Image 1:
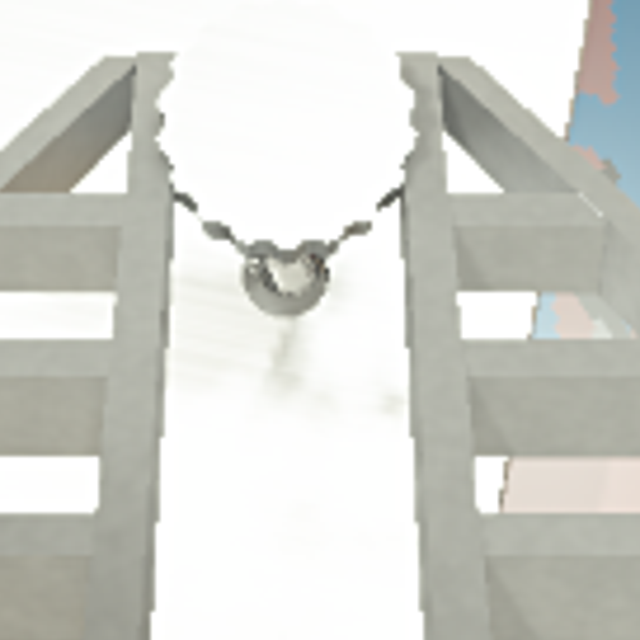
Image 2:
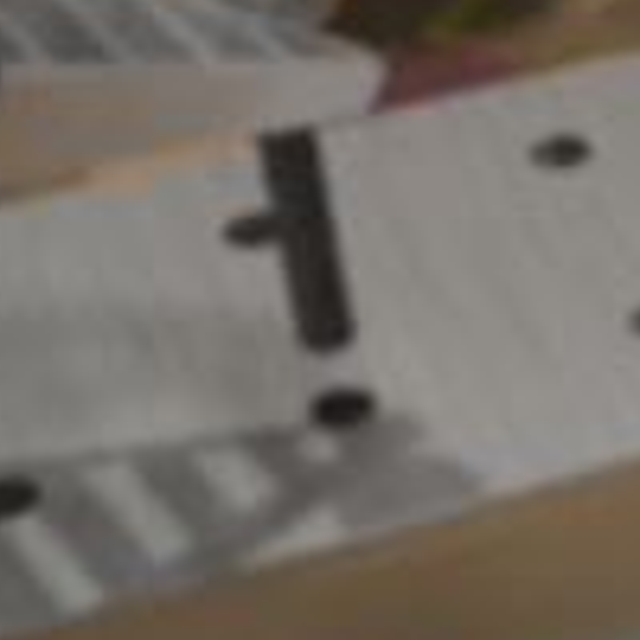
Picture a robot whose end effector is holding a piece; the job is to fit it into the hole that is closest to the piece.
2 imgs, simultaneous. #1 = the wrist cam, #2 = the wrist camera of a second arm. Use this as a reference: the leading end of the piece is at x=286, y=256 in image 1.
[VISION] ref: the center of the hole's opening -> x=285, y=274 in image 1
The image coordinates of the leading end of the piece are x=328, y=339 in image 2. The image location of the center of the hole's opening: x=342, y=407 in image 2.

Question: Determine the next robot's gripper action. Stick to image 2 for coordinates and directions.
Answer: It's lined up and straight, so guide it straight in.
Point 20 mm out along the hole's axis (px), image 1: x=285, y=215
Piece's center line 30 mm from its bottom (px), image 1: x=286, y=148
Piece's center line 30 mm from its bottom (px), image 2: x=262, y=23
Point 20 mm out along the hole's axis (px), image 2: x=301, y=207
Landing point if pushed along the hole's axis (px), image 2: x=342, y=407
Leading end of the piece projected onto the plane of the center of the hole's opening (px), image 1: x=286, y=275
